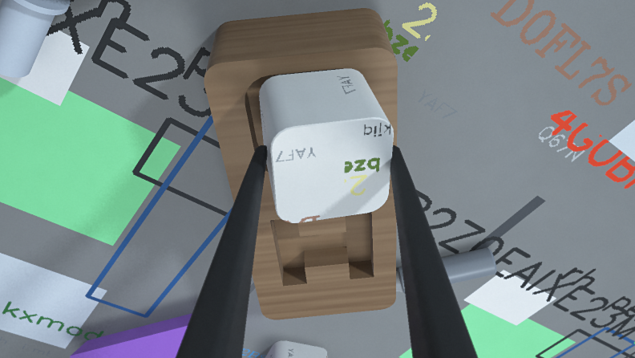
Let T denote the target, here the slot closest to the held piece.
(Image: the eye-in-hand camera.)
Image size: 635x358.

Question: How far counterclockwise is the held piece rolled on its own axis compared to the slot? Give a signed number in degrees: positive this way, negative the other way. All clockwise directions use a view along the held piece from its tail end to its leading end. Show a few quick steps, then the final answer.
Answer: Across its leading end, its midline runs from (261,124) to (364,113)
Matched to the slot, that would run from (262,128) to (364,109)
So it's rolled about 4° clockwise
So: -4
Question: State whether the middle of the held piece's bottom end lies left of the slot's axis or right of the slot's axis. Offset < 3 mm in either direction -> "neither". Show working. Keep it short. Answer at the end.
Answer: Leading end at (313,118), slot at (310,125)
Gap along the axis ≈ 2.7 mm
Pushed straight in, it lands at (313,114)
Its miss has a component of 3.8 px right
Scale that way ≈ 3.06 px/mm
Offset = 3.8 / 3.06 = 1.2 mm
So: neither
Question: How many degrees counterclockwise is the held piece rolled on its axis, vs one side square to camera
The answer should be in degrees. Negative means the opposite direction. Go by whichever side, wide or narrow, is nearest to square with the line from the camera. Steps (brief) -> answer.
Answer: Across its leading end, its midline runs from (261,124) to (364,113)
Square to the camera, that would run from (264,136) to (363,101)
So it's rolled about 16° clockwise
So: -16
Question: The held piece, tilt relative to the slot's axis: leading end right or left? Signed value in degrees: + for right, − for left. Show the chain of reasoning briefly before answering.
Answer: Leading end at (313,118)
20 mm back along its center line: (326,154)
If it were straight, that would be at (316,156)
The difference has a component of 10.0 px right
At about 3.44 px/mm, that's 10.0 / 3.44 = 2.9 mm
Its tail end leans asin(2.9 / 20) = 8° that way, so its leading end points left
So: -8
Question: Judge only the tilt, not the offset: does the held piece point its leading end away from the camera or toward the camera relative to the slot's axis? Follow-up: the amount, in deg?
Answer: Away, 1°
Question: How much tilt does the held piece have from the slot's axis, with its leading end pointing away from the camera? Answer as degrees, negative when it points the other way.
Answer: +1
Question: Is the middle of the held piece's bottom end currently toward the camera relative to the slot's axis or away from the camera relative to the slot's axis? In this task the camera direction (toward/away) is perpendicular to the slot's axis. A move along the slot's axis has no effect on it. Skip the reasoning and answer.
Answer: Toward
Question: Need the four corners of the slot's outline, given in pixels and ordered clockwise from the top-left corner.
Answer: (239,78), (368,65), (371,167), (259,178)
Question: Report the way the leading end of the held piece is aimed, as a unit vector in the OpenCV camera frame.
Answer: [-0.21, -0.59, 0.78]
